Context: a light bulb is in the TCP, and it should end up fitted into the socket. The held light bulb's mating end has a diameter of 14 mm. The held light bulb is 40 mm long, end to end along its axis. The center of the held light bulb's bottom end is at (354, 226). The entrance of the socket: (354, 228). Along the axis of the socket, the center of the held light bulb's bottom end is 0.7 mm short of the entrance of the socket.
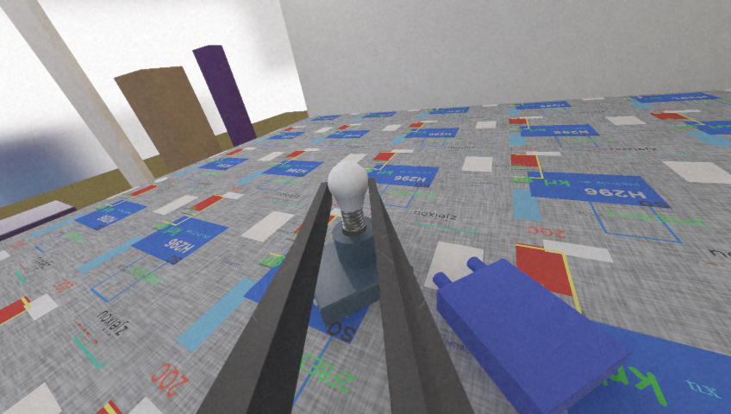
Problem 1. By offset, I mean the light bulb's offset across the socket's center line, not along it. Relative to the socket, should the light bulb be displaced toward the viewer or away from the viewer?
Toward the viewer
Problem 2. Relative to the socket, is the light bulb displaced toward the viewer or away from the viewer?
Away from the viewer
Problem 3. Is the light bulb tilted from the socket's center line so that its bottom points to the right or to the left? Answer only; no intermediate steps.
left
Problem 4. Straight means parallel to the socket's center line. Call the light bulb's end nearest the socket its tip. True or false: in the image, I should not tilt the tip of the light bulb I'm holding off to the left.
True
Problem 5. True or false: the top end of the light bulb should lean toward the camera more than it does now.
True
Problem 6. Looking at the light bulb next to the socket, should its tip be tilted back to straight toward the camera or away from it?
Its tip should be tilted back away from the camera.
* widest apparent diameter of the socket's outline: 25 px
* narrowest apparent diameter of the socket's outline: 15 px
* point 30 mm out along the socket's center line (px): (345, 184)
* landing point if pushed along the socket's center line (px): (354, 227)
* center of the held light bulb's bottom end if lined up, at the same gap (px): (354, 227)
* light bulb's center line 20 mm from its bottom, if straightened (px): (348, 197)
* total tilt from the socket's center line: 5°
